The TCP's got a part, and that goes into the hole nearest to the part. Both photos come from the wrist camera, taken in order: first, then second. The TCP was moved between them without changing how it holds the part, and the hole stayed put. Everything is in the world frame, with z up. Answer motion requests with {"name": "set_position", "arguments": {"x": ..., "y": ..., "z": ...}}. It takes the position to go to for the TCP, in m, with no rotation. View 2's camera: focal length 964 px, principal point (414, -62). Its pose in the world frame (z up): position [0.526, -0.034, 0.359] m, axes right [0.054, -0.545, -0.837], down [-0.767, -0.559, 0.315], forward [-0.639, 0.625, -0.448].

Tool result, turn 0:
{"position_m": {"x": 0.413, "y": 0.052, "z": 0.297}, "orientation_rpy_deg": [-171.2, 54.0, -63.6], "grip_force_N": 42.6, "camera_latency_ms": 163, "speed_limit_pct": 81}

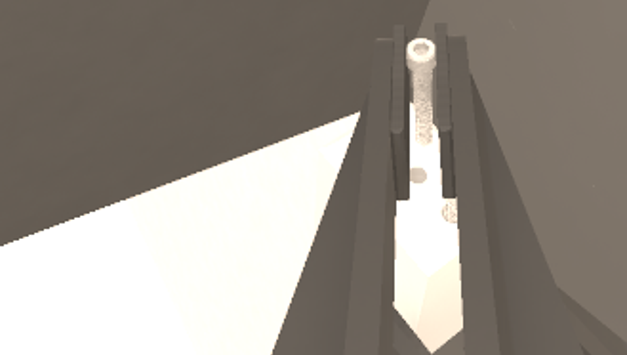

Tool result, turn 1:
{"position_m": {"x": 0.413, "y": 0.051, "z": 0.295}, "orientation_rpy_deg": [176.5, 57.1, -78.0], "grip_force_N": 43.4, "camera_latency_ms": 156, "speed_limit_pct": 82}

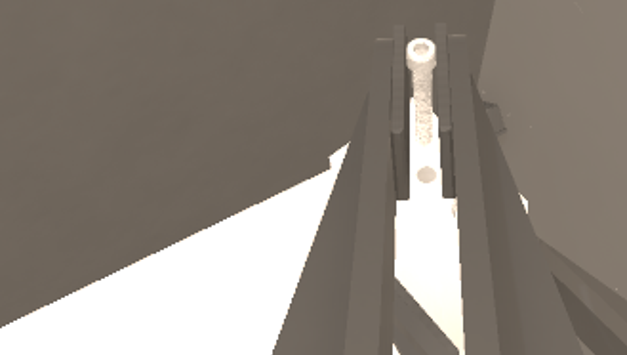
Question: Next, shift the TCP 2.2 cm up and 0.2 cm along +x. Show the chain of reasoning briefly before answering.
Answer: Now at {"x": 0.413, "y": 0.051, "z": 0.295}
Move by {"x": 0.002, "y": 0.000, "z": 0.022}
x: 0.413 + 0.002 = 0.415
y: 0.051 + 0.000 = 0.051
z: 0.295 + 0.022 = 0.317
=> {"name": "set_position", "arguments": {"x": 0.415, "y": 0.051, "z": 0.317}}
